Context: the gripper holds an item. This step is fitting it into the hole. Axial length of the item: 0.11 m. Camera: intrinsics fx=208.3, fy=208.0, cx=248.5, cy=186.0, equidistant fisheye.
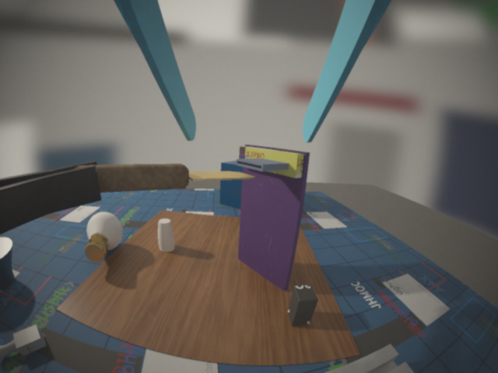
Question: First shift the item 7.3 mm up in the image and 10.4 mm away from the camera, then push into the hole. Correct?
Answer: No. Tilt the item's tail end 3.5° down in the image and 6.5° towards the camera, pivoting on its tip. Then make that move, and guide it straight in.
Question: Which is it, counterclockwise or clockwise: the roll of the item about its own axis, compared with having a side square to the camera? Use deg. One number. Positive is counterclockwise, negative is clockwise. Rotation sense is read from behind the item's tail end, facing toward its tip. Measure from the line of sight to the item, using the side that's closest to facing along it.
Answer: -9.5
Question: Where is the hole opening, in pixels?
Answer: [248, 164]
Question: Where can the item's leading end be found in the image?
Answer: [247, 174]
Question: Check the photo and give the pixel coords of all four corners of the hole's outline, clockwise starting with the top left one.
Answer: [237, 161], [261, 166], [261, 168], [237, 163]
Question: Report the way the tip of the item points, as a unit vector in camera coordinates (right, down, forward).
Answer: [0.83, -0.04, 0.56]
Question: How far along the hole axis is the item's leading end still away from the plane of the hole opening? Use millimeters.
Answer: 10.5 mm
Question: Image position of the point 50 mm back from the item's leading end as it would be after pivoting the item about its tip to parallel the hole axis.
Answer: [179, 181]
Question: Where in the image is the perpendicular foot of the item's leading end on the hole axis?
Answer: [237, 165]
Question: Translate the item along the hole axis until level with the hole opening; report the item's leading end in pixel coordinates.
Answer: [258, 173]
